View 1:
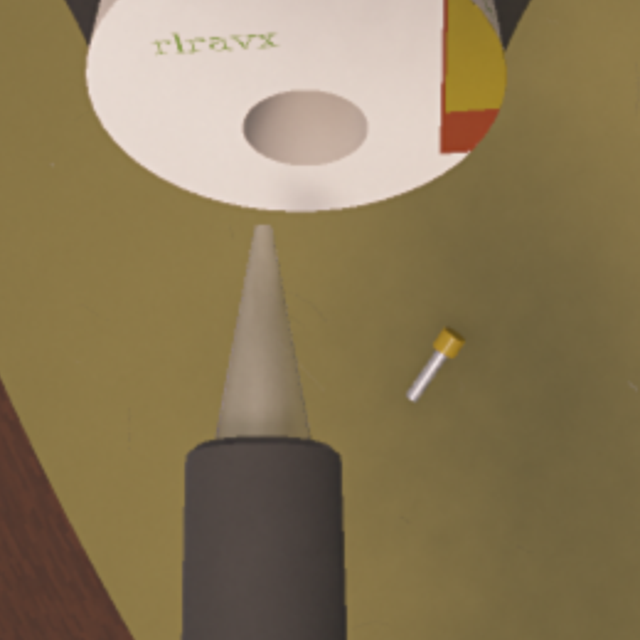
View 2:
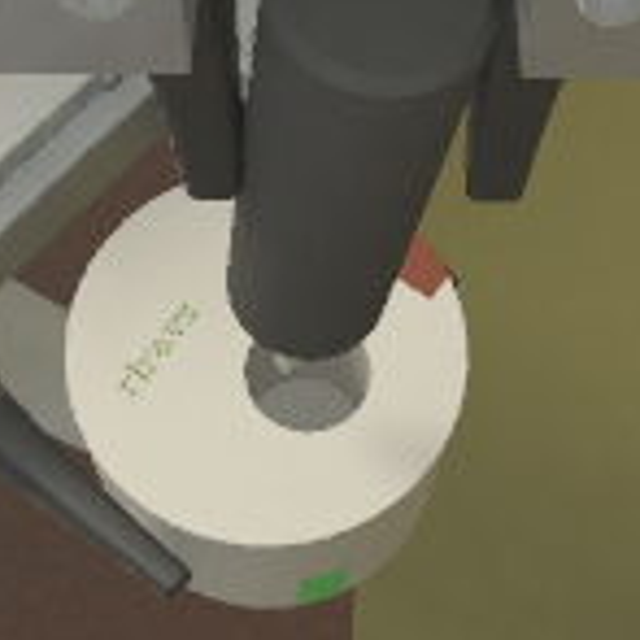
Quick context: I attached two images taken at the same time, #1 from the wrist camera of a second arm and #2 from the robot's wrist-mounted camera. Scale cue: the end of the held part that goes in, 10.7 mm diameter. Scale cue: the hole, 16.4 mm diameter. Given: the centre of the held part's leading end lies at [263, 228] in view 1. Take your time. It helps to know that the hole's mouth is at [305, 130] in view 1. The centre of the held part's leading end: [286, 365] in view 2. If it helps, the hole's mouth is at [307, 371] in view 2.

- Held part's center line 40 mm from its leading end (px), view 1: [263, 566]
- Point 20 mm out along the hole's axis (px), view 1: [304, 266]
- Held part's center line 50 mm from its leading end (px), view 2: [329, 197]
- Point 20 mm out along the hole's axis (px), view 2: [310, 316]
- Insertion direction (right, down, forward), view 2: [-0.05, 0.45, 0.89]
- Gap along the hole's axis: 14.4 mm
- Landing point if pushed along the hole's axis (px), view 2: [286, 402]
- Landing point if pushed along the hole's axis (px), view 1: [267, 132]
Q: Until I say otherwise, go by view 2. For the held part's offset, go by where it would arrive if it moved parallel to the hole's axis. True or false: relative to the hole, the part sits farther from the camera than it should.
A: False
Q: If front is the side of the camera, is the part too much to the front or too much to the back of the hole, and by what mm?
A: Too much to the front, 4.3 mm.
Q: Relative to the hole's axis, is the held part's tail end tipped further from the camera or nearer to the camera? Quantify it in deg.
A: Nearer, 1°
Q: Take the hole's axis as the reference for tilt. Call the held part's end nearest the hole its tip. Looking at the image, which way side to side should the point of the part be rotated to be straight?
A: Right
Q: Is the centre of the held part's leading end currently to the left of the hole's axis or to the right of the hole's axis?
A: Left
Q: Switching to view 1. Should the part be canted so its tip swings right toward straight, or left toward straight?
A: Right
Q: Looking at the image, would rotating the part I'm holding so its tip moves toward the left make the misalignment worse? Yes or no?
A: Yes
